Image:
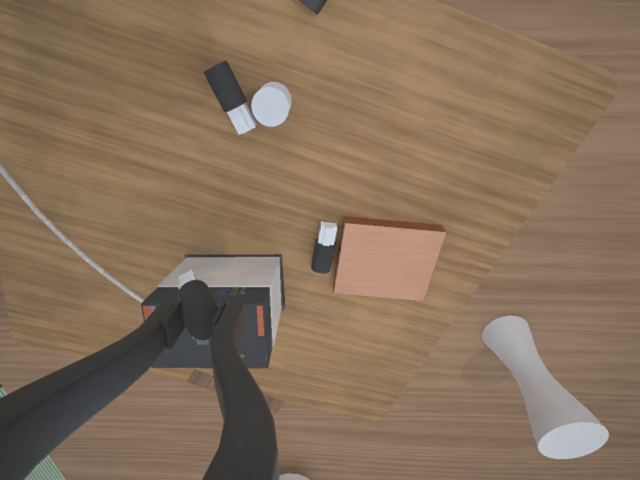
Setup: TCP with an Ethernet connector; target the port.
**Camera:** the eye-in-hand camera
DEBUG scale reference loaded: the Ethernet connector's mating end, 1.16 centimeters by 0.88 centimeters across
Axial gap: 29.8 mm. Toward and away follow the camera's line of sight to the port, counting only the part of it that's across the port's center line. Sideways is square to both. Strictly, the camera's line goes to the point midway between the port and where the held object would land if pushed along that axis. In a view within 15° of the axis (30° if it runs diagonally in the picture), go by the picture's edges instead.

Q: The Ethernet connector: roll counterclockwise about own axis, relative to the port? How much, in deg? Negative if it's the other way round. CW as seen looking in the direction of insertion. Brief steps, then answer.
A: Across its tip, its midline runs from [182, 287] to [199, 277]
Matched to the port, that would run from [181, 284] to [201, 280]
So it's rolled about 23° counterclockwise
Answer: 23

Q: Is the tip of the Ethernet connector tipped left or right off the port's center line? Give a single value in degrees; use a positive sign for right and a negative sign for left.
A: -21

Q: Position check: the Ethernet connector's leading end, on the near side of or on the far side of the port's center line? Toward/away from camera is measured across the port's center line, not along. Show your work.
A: Tip at [191, 282], port at [201, 335]
Gap along the axis ≈ 29.8 mm
Pushed straight in, it lands at [209, 260]
Its miss has a component of 68.1 px to the near side
Scale that way ≈ 1.55 px/mm
Offset = 68.1 / 1.55 = 43.9 mm
Answer: near side

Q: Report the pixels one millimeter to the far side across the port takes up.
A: 1.5

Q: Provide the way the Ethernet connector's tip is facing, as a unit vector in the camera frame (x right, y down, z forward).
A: [-0.41, -0.28, 0.87]

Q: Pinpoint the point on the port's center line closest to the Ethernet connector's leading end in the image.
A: [183, 367]
